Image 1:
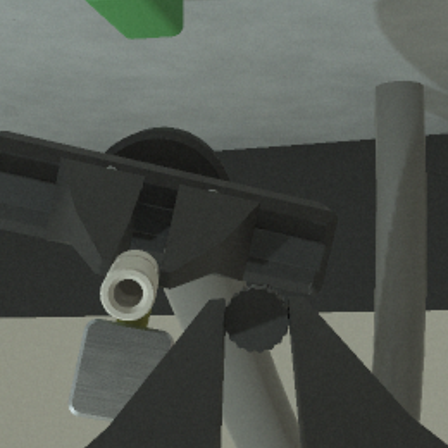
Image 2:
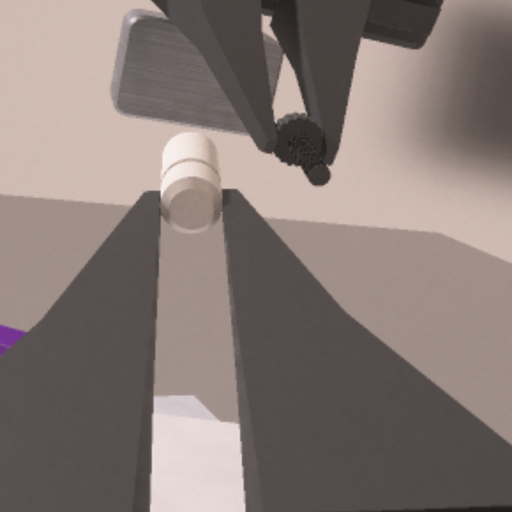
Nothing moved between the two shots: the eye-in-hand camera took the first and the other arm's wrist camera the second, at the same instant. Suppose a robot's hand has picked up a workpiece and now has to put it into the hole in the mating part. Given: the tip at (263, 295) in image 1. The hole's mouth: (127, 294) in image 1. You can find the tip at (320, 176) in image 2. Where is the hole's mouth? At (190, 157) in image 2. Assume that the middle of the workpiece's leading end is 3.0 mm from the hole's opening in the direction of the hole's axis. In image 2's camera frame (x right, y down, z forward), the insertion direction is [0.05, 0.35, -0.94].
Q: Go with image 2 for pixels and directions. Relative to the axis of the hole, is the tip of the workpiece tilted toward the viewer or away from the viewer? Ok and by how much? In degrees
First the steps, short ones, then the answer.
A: Tip at (320, 176)
20 mm back along its center line: (296, 139)
If it were straight, that would be at (307, 141)
The difference has a component of 3.9 px toward the viewer
At about 4.06 px/mm, that's 3.9 / 4.06 = 1.0 mm
Its rear end leans asin(1.0 / 20) = 3° that way, so its tip points away from the viewer
Answer: away, 3°

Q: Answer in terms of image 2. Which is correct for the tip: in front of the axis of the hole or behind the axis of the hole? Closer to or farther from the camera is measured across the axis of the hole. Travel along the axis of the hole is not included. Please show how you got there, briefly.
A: Tip at (320, 176), hole at (190, 157)
Gap along the axis ≈ 3.0 mm
Pushed straight in, it lands at (322, 182)
Its miss has a component of 49.8 px away from the viewer
Scale that way ≈ 4.53 px/mm
Offset = 49.8 / 4.53 = 11.0 mm
Answer: behind

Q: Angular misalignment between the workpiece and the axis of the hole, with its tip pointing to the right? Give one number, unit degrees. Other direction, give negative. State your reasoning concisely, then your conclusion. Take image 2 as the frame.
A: Tip at (320, 176)
20 mm back along its center line: (296, 139)
If it were straight, that would be at (307, 141)
The difference has a component of 10.8 px to the left
At about 4.39 px/mm, that's 10.8 / 4.39 = 2.5 mm
Its rear end leans asin(2.5 / 20) = 7° that way, so its tip points to the right
Answer: 7

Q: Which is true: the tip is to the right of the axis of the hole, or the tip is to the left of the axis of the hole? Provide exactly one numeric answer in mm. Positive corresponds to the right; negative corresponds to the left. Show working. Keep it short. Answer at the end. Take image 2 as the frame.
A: Tip at (320, 176), hole at (190, 157)
Gap along the axis ≈ 3.0 mm
Pushed straight in, it lands at (322, 182)
Its miss has a component of 124.4 px to the right
Scale that way ≈ 4.94 px/mm
Offset = 124.4 / 4.94 = 25.2 mm
Answer: 25.2
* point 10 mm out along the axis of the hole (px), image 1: (124, 305)
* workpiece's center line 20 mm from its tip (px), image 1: (257, 317)
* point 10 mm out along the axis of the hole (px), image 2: (190, 139)
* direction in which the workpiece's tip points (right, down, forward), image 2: [0.18, 0.36, -0.91]
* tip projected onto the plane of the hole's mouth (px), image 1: (262, 292)

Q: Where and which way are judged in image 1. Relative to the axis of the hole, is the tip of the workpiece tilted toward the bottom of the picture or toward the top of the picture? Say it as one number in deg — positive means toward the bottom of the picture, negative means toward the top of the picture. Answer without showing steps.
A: 0

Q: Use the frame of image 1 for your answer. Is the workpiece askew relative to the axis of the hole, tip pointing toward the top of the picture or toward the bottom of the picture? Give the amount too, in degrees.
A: 0°
